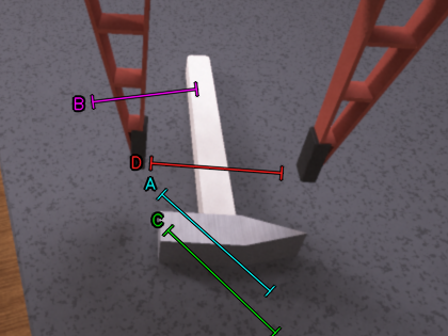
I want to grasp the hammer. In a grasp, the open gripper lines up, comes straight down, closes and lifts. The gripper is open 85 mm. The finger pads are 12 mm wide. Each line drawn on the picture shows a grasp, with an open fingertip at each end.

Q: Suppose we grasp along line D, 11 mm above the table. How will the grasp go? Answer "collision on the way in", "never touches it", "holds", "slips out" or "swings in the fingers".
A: holds
